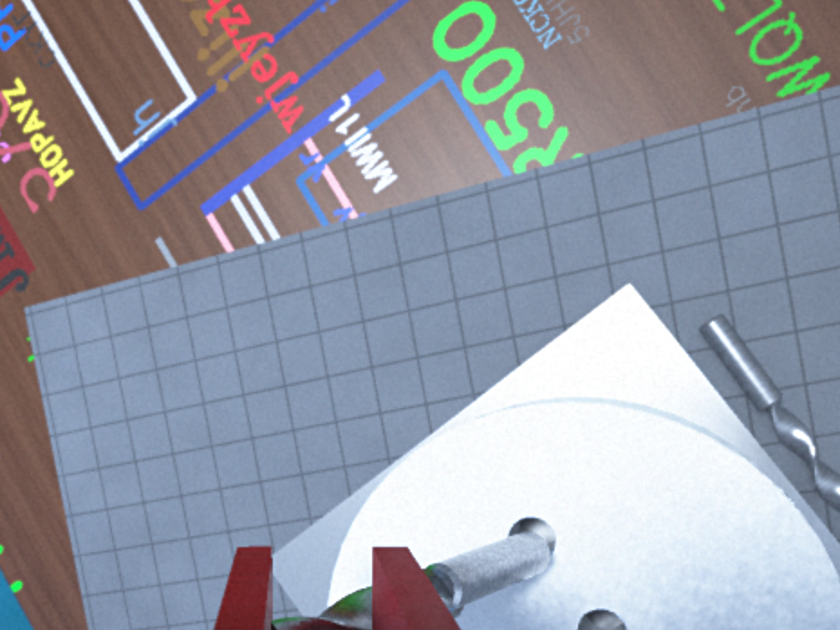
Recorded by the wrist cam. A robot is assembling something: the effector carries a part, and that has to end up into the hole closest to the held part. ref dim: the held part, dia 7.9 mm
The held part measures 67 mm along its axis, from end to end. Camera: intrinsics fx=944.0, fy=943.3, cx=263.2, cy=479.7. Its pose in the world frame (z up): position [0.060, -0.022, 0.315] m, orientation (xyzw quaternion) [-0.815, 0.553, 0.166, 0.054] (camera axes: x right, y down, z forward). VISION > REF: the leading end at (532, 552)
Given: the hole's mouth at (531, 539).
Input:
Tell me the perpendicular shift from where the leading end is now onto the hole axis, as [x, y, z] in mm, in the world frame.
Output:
[1.5, 1.1, 0.1]

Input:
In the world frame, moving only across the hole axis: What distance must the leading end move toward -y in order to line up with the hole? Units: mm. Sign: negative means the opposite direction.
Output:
-1.1

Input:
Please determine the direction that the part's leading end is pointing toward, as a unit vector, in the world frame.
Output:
[0.21, -0.37, -0.91]

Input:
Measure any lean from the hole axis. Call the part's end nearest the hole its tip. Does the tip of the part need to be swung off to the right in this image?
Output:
No.

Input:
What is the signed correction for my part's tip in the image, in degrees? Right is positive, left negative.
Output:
-21°

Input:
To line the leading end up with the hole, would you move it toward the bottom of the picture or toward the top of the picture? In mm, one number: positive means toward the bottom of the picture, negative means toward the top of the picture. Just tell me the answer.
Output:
-1.8

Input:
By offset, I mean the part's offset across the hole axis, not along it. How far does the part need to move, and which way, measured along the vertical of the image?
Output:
1.8 mm toward the top

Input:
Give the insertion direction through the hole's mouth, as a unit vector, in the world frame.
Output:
[0.06, -0.04, -1.00]

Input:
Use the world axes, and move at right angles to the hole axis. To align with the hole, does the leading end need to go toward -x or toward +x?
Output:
+x
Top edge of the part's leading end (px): (532, 535)
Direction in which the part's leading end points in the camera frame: [0.69, -0.14, 0.71]

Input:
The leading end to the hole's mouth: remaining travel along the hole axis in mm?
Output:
Unclear from nearly end-on: roughly 0 to 18 mm. A look from the side would settle it.
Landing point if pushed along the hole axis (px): (533, 549)
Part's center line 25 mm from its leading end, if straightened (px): (512, 585)
